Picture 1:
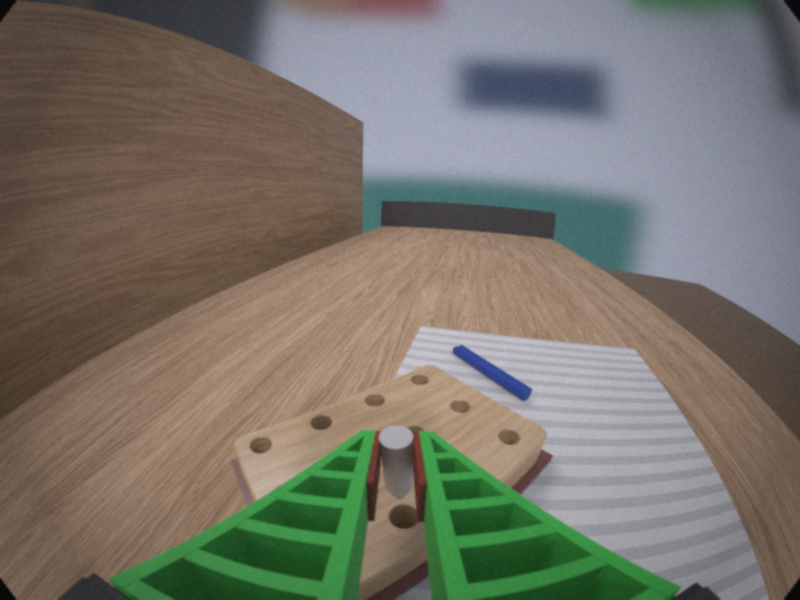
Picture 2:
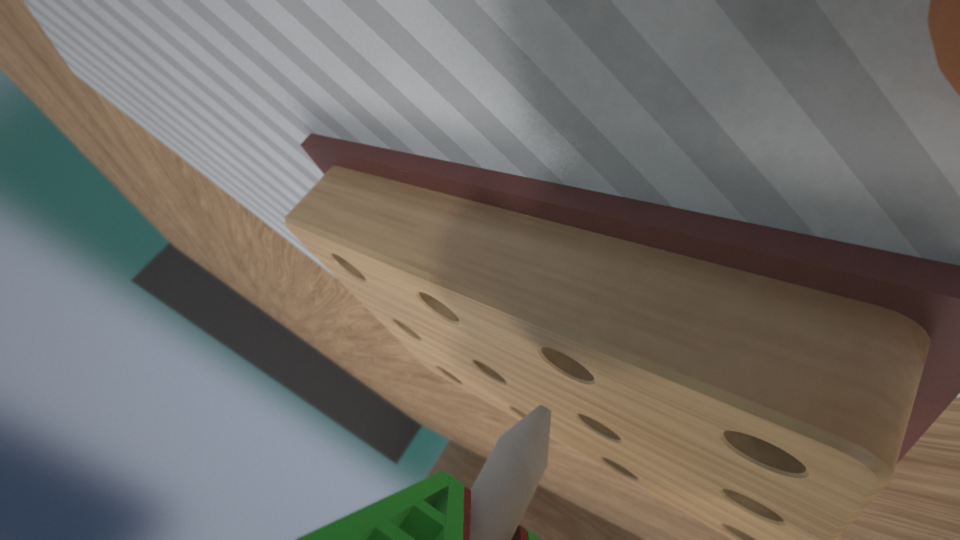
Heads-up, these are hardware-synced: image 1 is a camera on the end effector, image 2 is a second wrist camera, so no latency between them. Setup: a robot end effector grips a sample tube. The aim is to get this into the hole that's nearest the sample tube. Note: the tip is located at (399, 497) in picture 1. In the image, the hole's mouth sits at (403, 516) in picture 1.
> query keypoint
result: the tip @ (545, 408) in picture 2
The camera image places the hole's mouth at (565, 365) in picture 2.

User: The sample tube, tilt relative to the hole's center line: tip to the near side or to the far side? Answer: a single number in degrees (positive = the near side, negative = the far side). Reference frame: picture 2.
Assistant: 0.8

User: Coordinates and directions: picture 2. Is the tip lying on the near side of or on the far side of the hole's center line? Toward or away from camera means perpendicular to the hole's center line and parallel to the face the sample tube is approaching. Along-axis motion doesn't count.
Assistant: far side

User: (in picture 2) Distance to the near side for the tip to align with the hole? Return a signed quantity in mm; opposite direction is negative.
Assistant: 5.0
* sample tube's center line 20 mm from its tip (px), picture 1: (397, 469)
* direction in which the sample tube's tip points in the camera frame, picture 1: [0.03, 0.94, 0.34]
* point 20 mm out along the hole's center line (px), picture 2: (516, 450)
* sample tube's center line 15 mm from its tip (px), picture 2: (511, 473)
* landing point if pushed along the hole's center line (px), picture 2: (565, 373)
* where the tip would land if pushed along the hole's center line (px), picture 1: (399, 507)
